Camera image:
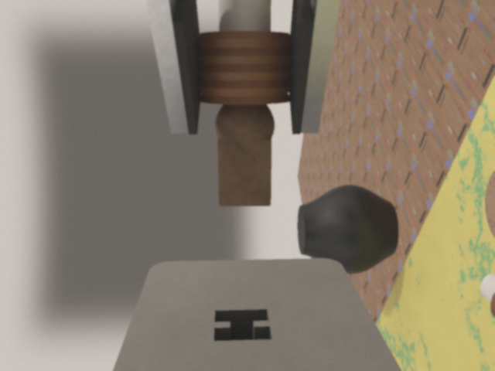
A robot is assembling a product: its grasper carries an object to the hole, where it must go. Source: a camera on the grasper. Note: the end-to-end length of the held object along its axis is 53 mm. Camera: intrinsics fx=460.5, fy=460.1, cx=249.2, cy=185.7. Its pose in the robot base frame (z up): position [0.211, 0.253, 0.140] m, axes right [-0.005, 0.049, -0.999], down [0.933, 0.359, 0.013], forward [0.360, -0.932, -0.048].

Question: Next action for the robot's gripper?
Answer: Turn the object 3° counterclockwise, as seen from its rear end. Shift the object 0.9 mm left and 5.1 mm to the near side. Then push it straight in.

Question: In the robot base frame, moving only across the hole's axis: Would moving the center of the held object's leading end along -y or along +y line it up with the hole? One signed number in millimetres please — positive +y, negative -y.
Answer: 5.0

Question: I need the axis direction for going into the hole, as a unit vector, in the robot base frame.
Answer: [0.99, 0.10, 0.00]

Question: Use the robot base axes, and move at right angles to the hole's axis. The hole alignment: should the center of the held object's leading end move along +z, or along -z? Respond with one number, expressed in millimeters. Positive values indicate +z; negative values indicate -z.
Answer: 1.1

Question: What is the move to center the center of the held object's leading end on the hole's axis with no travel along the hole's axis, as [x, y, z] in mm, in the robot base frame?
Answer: [-0.5, 5.0, 1.1]

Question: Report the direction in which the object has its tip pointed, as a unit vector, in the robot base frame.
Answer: [0.99, 0.10, 0.00]

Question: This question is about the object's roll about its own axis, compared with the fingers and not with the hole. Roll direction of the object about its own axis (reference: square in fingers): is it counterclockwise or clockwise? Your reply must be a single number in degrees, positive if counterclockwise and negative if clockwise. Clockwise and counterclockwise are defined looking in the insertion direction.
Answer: 0

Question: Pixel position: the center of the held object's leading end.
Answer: (245, 199)

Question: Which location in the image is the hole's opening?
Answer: (242, 324)

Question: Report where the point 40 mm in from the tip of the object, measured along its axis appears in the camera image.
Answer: (244, 15)

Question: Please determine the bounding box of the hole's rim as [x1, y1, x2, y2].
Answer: [213, 309, 271, 340]

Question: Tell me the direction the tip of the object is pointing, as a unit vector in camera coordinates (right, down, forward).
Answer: [0.00, 0.96, 0.26]

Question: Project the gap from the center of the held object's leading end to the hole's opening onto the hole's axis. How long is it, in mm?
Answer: 29.5 mm

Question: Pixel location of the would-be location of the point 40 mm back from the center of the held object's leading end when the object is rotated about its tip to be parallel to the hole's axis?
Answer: (244, 15)

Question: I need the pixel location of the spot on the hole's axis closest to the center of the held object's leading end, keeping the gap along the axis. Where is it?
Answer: (241, 205)

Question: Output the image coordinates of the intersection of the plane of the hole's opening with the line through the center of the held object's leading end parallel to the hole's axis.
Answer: (245, 312)

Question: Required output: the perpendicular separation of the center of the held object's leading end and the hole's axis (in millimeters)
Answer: 5.1 mm
